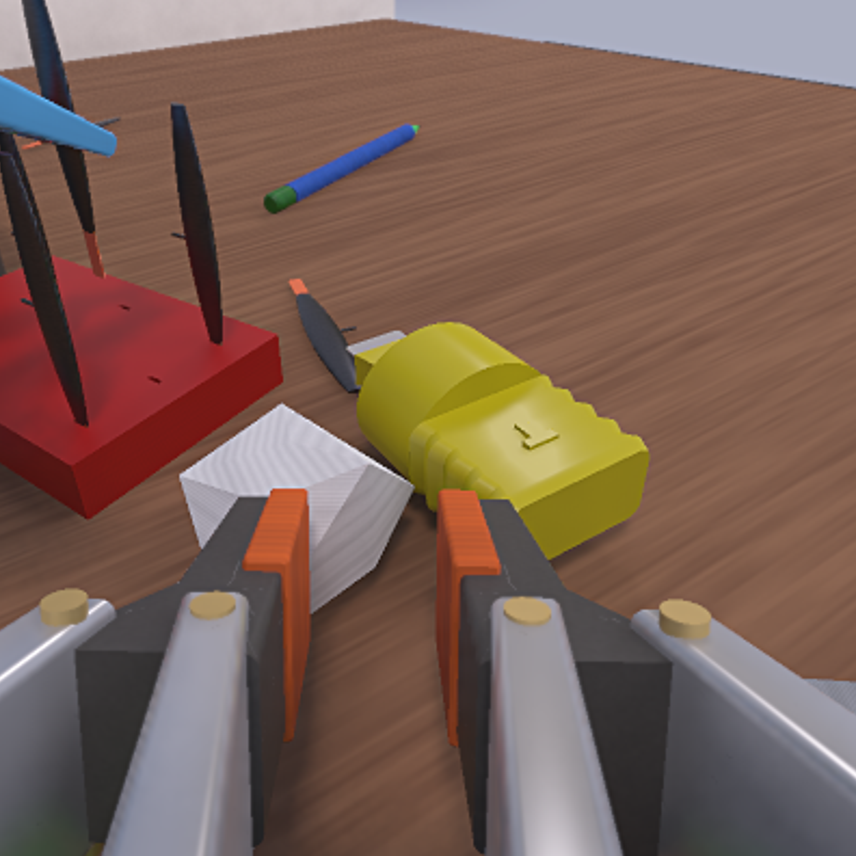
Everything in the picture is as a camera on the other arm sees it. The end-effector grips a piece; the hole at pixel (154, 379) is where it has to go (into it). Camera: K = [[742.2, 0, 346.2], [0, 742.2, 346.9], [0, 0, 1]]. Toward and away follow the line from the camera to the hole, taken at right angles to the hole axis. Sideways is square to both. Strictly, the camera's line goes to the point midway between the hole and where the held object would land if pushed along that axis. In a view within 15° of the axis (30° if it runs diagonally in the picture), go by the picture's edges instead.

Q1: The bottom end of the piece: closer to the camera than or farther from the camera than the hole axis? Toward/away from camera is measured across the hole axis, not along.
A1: farther

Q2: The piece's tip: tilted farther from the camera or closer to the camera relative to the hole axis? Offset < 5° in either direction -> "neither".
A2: neither

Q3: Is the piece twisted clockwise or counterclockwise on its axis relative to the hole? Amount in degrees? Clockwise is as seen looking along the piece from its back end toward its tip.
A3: Unclear from this view: somewhere between 43° clockwise and 12° counterclockwise. I'd look again from closer, or from another side.

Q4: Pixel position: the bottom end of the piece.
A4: (100, 276)

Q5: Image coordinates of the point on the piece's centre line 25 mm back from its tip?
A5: (76, 177)

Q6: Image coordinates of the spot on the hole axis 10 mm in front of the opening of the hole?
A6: (146, 344)

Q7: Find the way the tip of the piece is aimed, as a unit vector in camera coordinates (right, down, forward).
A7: [0.05, 0.86, 0.51]

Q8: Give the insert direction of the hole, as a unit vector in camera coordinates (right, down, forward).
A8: [0.05, 0.86, 0.51]

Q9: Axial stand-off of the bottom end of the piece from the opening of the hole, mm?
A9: 20.8 mm

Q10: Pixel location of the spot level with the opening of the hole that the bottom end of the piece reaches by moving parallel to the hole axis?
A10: (117, 349)

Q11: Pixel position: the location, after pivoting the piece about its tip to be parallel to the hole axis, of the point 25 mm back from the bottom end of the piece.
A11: (76, 177)
